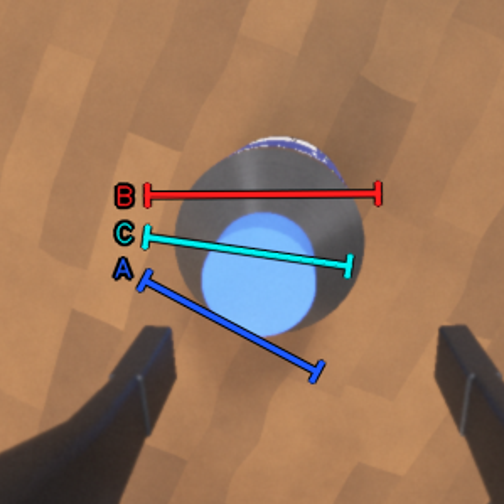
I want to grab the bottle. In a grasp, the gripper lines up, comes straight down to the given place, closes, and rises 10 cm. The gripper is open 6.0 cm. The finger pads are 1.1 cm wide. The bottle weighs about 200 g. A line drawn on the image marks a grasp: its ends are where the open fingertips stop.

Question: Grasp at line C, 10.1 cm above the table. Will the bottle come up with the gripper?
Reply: Yes.
